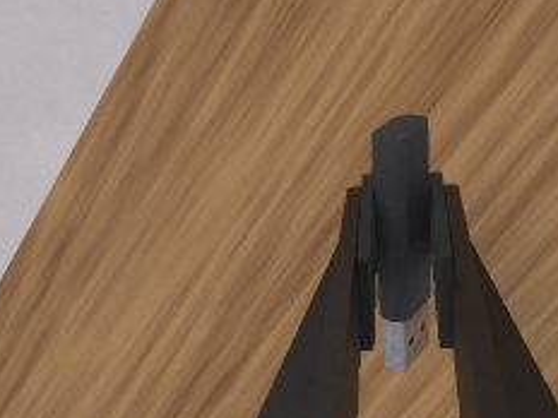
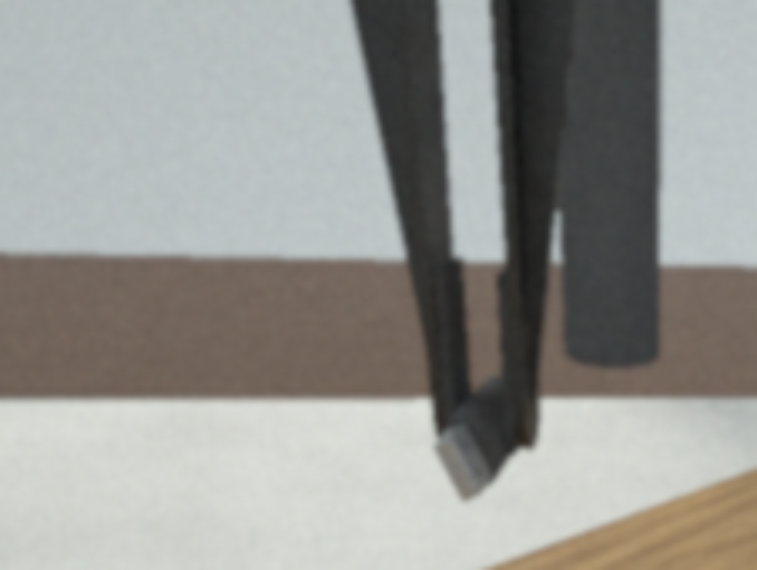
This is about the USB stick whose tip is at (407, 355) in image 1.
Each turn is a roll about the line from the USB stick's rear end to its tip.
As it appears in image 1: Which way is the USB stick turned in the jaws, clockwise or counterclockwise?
clockwise
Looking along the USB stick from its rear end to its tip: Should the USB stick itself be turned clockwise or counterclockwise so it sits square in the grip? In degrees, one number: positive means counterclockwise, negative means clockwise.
26
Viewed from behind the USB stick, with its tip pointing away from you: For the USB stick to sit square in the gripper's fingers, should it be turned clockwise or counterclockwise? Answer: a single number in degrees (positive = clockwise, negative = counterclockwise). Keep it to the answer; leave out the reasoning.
-26
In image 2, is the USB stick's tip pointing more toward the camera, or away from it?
toward
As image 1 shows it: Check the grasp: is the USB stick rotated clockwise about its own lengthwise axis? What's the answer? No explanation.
yes
